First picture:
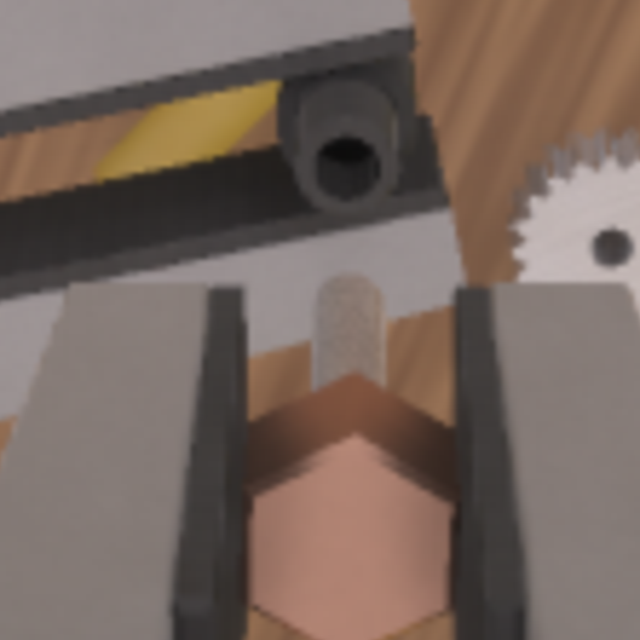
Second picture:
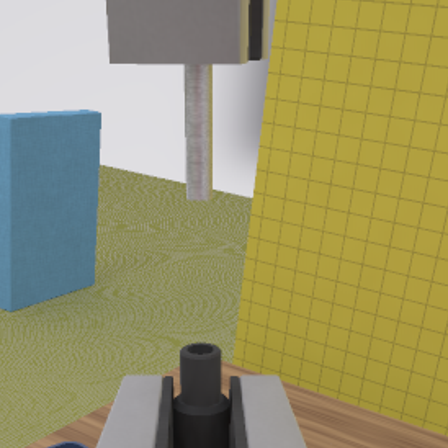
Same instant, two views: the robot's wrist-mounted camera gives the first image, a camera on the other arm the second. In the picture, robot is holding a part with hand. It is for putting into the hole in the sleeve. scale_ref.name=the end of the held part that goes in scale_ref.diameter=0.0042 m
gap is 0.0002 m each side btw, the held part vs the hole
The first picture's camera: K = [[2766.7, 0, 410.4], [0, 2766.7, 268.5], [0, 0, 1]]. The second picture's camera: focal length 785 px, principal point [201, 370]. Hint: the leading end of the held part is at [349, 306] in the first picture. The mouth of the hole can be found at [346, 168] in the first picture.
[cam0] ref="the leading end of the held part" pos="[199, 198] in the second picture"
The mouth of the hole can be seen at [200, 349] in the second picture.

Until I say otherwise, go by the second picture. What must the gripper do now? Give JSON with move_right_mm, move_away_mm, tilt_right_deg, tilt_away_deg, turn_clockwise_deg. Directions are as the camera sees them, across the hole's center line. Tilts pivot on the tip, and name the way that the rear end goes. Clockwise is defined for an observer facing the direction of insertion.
{"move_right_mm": -0.1, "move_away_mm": -0.2, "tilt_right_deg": 0, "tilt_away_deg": 0, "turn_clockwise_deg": 0}
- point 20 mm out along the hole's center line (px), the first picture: [346, 273]
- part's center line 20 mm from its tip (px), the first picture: [349, 445]
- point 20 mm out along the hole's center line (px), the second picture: [199, 231]
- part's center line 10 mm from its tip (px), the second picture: [198, 131]
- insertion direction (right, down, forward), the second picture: [0.01, 0.92, 0.39]
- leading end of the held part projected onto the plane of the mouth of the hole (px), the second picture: [201, 349]
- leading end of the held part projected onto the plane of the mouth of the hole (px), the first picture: [349, 169]
